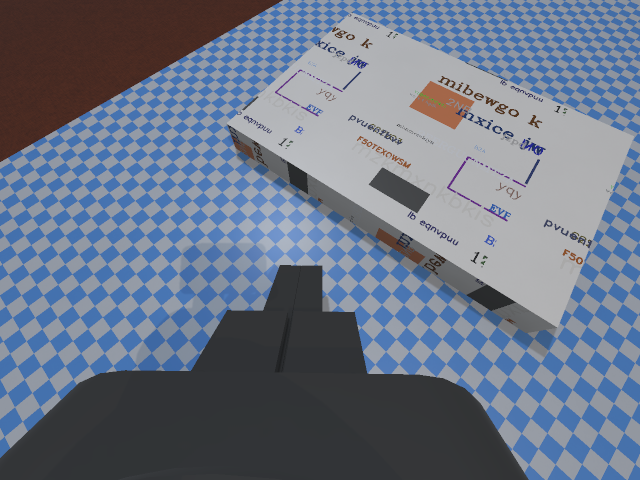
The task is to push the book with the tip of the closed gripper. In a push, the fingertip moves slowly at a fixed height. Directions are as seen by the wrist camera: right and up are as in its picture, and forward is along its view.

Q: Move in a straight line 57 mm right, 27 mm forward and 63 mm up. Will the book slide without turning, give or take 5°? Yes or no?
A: Yes

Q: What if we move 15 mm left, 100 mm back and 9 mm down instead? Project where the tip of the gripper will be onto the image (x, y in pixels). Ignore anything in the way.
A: (192, 394)

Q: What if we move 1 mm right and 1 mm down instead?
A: (303, 281)
